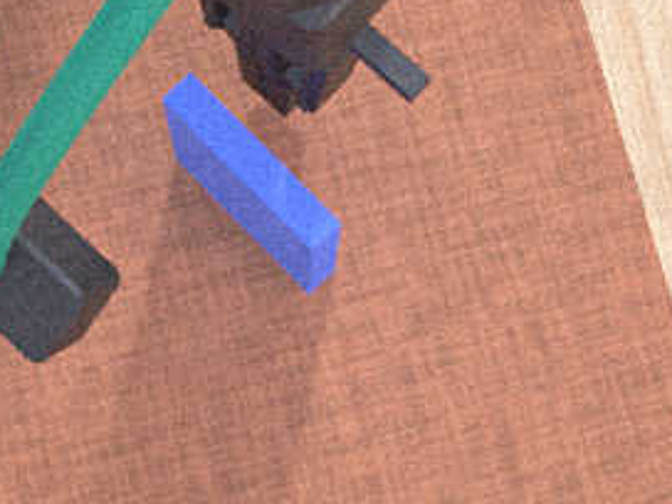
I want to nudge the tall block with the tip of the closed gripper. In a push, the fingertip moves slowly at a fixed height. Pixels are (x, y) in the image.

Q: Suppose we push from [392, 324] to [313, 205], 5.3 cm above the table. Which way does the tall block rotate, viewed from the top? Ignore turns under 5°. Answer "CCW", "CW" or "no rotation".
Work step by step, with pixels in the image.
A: In the image, it goes mostly up.
The center of mass is at [253, 189]. Projected to the push's height, it's at [252, 180].
The push's line passes right of the center of mass.
Pushing up, right of the center of mass, turns it counterclockwise.
Answer: CCW
